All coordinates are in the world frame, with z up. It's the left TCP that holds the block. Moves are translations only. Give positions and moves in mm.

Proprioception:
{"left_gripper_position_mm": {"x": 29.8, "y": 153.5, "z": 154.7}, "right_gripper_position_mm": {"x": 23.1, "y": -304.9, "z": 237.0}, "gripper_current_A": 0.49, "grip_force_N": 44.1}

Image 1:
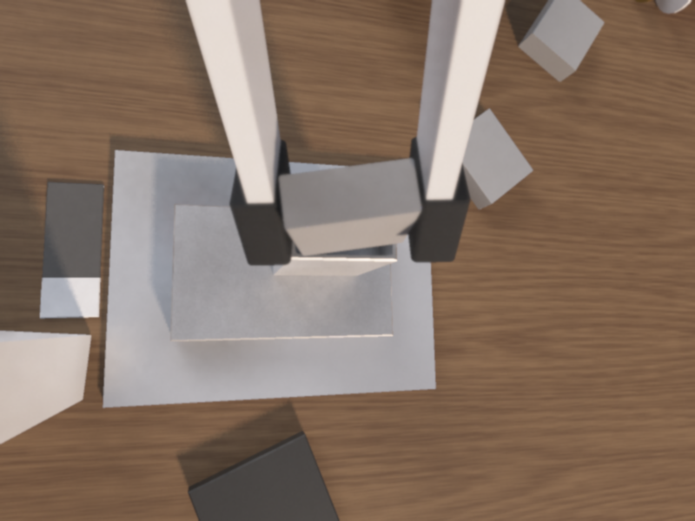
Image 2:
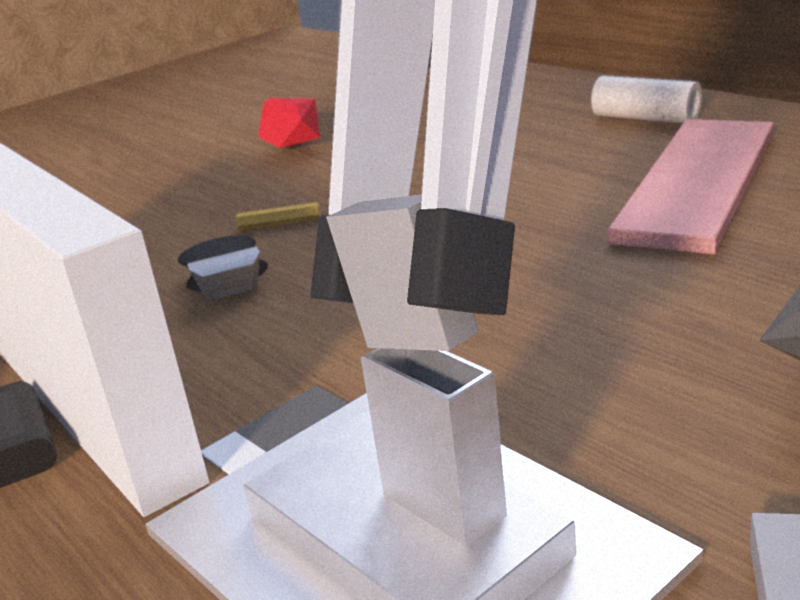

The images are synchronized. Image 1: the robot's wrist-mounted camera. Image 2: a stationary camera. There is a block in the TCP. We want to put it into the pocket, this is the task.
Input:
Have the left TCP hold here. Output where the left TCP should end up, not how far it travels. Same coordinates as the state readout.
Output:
{"x": 29.8, "y": 153.5, "z": 154.7}
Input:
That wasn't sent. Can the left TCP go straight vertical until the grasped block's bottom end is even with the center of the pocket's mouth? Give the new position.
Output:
{"x": 29.8, "y": 153.5, "z": 148.4}
